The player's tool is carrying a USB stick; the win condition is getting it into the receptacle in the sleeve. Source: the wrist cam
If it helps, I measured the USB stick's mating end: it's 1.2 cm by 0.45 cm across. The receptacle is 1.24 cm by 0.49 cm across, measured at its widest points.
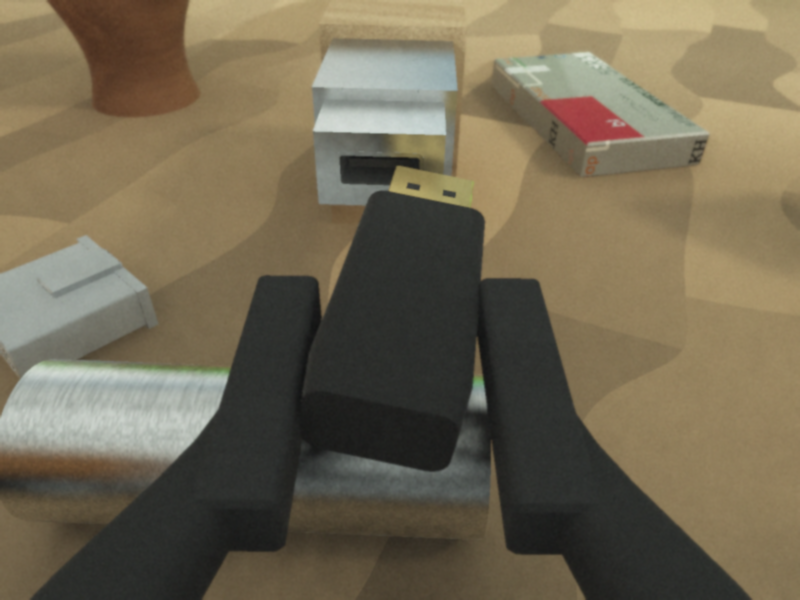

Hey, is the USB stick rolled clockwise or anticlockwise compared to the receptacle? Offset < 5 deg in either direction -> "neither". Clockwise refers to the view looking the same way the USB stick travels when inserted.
Clockwise
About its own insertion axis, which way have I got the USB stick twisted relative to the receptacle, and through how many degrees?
Clockwise, through 8 degrees.
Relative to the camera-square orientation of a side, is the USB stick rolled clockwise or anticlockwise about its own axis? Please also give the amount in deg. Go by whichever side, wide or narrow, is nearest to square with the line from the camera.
1 deg anticlockwise
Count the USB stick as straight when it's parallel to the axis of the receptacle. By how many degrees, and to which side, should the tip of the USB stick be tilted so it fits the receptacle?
6° to the left
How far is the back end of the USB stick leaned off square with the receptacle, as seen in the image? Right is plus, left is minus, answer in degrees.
-6°
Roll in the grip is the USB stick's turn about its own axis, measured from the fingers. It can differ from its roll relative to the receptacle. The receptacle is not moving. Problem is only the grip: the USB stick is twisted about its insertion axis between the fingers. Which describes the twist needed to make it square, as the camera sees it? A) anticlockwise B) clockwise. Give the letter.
A
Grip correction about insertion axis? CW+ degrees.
-8°
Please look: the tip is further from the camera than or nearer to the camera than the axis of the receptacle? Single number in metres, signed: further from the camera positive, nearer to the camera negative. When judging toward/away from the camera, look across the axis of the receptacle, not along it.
0.0006
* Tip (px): [432, 185]
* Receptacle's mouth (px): [379, 170]
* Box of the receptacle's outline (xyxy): [339, 155, 419, 186]
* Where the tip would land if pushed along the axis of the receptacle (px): [432, 178]
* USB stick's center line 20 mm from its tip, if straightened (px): [432, 260]
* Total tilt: 6 deg
